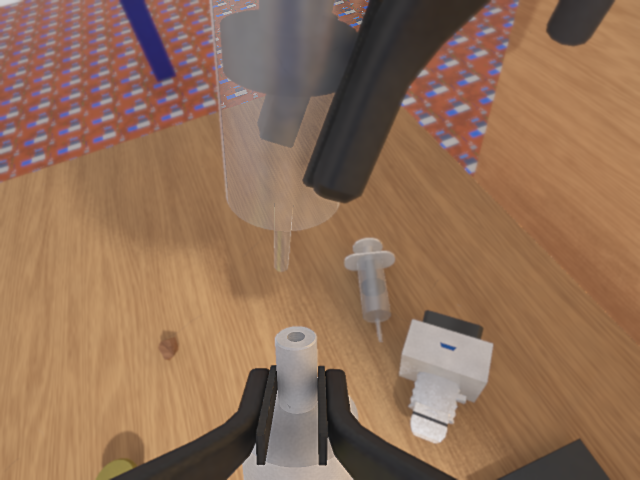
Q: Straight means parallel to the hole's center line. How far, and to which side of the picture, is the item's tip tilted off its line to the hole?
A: 4° to the left
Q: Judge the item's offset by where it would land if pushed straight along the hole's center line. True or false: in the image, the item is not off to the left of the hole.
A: False
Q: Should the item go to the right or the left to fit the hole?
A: It should go to the right.
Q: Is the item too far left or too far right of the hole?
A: left
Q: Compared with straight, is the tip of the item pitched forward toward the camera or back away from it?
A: The tip is pitched back away from the camera.
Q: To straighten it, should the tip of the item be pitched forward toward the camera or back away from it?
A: The tip should be pitched forward toward the camera.
